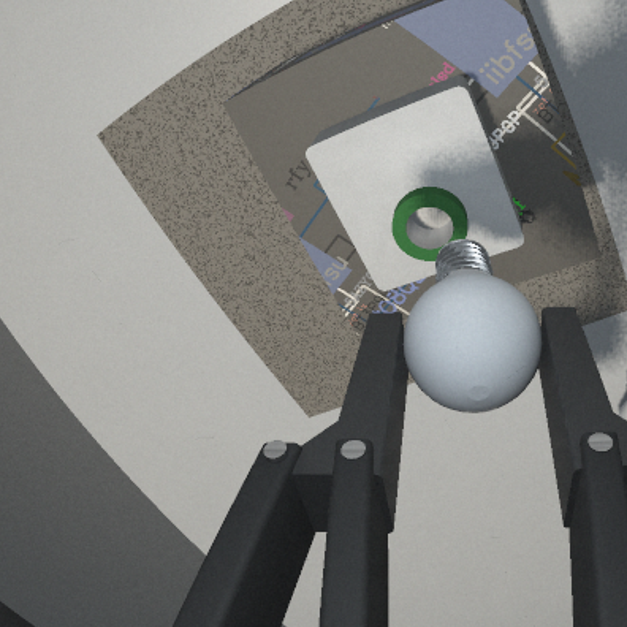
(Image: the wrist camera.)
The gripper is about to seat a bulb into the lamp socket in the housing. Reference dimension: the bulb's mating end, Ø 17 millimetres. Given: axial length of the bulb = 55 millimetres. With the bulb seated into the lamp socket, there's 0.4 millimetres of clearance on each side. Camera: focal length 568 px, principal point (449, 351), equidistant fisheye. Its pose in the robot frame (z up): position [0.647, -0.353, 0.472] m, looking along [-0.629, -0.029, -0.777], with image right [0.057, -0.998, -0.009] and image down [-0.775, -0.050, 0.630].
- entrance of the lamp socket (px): (429, 228)
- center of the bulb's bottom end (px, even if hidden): (462, 261)
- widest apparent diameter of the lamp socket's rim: 47 px
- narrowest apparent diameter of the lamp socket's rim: 42 px
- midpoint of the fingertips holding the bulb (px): (472, 341)
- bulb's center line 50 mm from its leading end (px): (477, 376)
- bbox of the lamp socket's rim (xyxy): [405, 207, 453, 249]
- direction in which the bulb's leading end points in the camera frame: [-0.05, -0.67, 0.74]
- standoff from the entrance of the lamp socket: 40 mm
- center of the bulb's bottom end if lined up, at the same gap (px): (424, 285)
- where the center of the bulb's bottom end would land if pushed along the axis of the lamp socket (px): (461, 206)
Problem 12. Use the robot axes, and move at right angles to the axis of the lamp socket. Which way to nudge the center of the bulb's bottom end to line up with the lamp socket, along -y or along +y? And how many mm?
+y, 11 mm
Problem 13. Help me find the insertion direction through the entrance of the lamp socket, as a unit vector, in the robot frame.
[0.00, 0.00, -1.00]
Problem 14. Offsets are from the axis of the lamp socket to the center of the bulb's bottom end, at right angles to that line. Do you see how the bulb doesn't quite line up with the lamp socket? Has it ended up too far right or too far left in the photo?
It's ended up too far right.
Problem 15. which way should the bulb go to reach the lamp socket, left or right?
left
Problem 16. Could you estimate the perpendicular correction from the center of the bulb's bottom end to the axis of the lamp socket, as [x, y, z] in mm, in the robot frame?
[-9.6, 11.2, 0.0]
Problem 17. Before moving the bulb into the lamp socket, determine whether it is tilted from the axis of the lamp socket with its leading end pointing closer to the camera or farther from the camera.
closer
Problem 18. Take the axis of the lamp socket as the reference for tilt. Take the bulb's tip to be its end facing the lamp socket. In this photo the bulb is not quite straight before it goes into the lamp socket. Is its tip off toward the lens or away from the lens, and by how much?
Toward the lens, 3°
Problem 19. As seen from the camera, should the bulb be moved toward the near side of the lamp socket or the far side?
far
